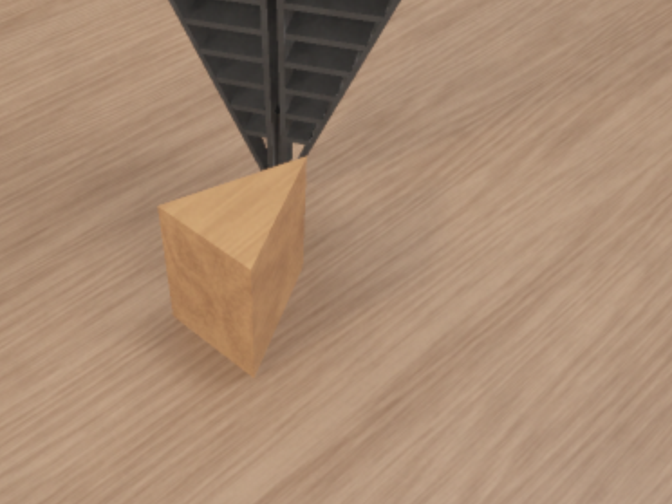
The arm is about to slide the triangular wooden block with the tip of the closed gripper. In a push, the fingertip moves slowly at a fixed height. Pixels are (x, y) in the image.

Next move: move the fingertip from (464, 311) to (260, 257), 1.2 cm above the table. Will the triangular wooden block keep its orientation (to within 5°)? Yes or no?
No
